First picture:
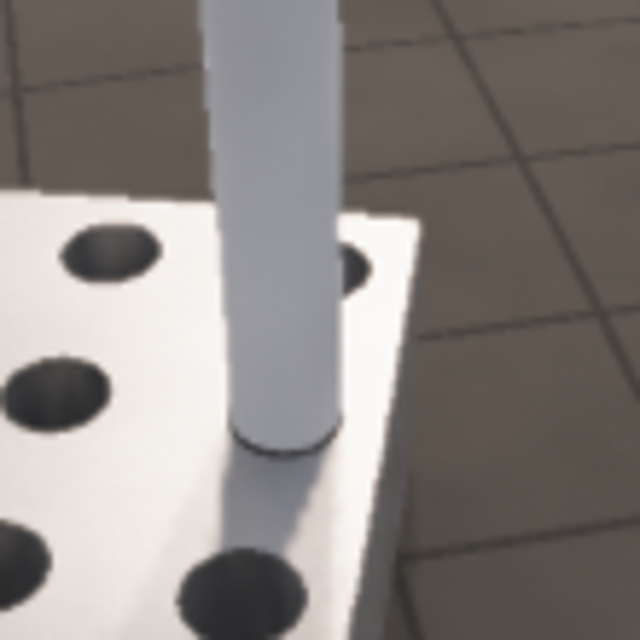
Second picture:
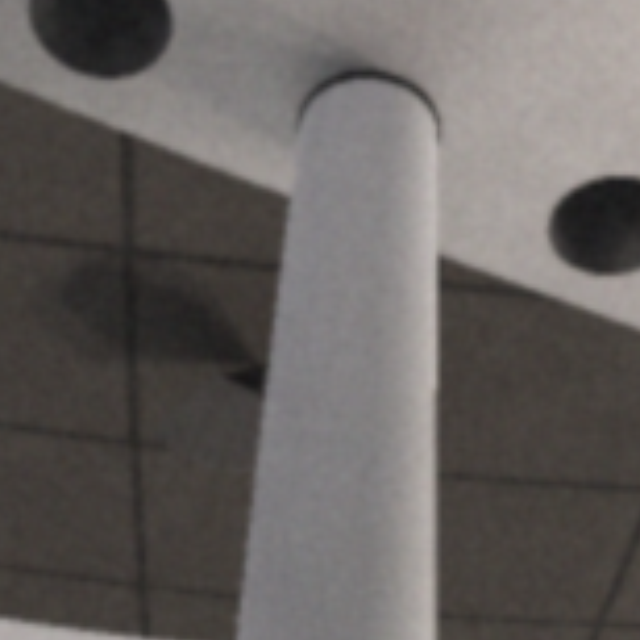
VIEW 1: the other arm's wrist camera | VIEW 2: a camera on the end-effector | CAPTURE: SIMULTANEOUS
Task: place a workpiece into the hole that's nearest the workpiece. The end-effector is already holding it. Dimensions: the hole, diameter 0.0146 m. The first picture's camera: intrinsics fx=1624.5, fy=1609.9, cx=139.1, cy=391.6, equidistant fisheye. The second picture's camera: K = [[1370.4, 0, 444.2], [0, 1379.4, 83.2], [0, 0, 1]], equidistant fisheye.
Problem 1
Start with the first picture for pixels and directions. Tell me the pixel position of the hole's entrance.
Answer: (285, 416)

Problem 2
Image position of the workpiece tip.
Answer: (285, 415)

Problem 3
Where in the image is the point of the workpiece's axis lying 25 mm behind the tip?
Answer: (280, 255)

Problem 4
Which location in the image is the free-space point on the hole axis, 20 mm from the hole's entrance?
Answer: (281, 290)

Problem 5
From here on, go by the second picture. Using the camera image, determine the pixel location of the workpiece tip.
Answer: (368, 129)

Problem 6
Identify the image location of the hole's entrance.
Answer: (368, 128)

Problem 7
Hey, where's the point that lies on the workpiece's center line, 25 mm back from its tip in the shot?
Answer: (356, 306)

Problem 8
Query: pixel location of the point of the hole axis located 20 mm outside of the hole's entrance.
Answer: (359, 265)

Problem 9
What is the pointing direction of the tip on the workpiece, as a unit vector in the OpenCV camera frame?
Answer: [0.00, -0.59, 0.81]

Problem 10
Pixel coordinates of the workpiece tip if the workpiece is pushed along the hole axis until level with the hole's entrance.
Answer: (368, 128)

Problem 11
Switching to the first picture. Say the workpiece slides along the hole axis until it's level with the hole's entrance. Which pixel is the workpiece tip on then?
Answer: (285, 416)
